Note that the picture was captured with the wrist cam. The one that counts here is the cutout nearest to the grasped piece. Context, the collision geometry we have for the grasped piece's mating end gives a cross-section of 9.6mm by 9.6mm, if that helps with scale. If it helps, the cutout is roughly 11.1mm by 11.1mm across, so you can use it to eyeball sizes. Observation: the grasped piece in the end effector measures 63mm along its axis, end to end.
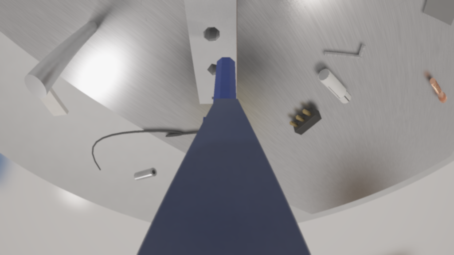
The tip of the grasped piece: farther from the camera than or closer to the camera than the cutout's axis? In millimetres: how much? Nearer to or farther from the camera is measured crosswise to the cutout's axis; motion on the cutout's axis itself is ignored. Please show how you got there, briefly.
Leading end at (225, 64), cutout at (211, 34)
Gap along the axis ≈ 41.1 mm
Pushed straight in, it lands at (226, 32)
Its miss has a component of 2.9 px closer to the camera
Scale that way ≈ 1.26 px/mm
Offset = 2.9 / 1.26 = 2.3 mm
Answer: closer, 2.3 mm
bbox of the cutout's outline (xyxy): [203, 27, 219, 41]
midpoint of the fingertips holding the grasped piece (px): (226, 122)
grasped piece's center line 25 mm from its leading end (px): (225, 95)
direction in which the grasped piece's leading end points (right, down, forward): [0.01, -0.78, 0.63]
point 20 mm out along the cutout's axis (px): (209, 47)
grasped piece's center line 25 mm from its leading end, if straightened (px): (225, 95)
